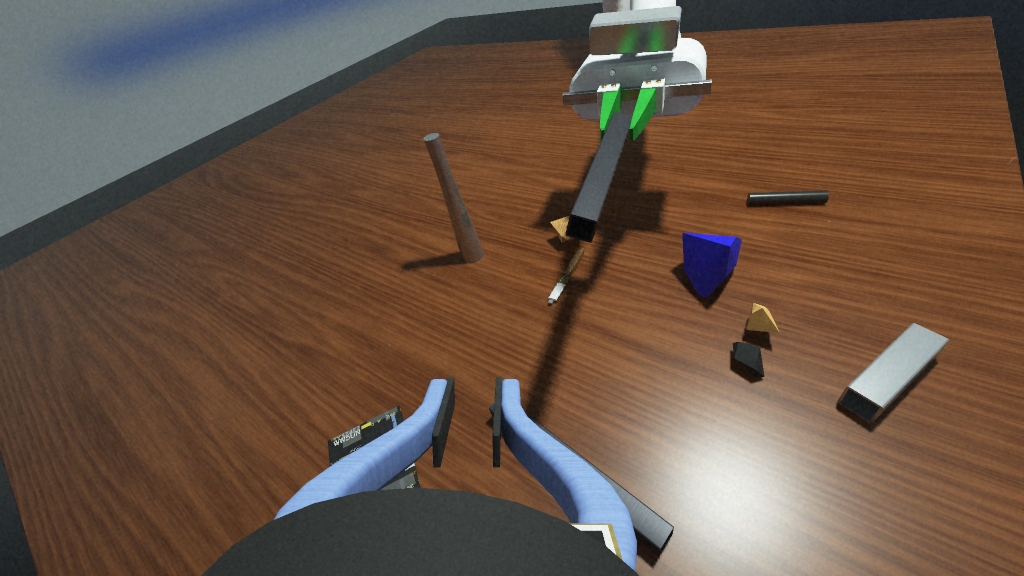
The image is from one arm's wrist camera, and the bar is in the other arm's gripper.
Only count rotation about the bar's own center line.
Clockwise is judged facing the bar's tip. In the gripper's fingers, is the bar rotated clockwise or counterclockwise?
Clockwise

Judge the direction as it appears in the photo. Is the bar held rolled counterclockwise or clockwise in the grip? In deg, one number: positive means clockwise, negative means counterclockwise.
+17

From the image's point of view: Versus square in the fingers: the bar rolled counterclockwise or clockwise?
Clockwise
